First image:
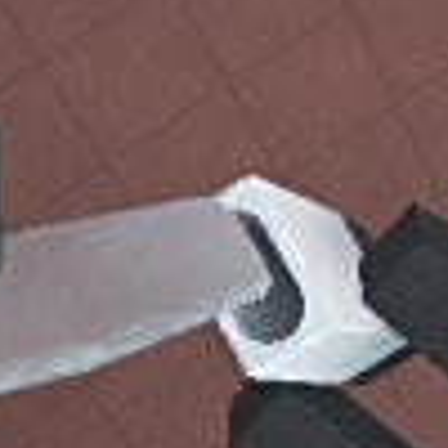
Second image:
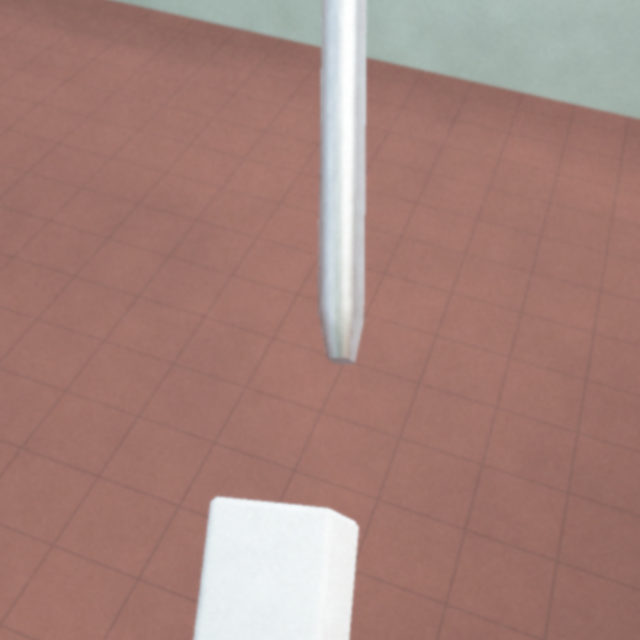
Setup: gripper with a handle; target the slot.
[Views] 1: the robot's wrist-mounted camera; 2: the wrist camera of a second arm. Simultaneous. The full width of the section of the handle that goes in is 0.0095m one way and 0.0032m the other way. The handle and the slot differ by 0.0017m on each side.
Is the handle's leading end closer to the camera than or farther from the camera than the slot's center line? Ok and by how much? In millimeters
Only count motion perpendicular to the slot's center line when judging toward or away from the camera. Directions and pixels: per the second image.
0 mm
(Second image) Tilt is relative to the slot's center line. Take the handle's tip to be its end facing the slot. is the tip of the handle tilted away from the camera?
yes
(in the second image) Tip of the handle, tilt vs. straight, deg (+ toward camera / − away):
-7°
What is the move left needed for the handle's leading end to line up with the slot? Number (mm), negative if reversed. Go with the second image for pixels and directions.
+3
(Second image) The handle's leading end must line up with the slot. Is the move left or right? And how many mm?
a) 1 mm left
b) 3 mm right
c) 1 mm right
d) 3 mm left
d
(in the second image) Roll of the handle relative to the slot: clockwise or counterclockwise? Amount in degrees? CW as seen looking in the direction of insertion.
Counterclockwise, 2 degrees
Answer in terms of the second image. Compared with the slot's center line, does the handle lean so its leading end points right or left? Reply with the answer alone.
Right
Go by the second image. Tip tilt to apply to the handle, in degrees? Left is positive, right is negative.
+5°
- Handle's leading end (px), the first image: (241, 244)
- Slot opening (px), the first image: (251, 276)
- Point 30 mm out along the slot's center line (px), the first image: (152, 250)
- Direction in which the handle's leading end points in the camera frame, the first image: [0.14, -0.16, 0.98]
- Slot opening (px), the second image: (290, 510)
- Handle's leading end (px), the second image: (340, 360)
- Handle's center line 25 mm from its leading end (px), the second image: (344, 80)
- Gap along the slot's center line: 13 mm
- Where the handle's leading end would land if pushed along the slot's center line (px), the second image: (326, 514)
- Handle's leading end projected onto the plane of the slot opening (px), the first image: (277, 256)
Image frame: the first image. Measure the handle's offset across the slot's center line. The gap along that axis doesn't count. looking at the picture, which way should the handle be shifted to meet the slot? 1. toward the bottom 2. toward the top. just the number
1
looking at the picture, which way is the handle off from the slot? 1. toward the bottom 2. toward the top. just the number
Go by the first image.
2
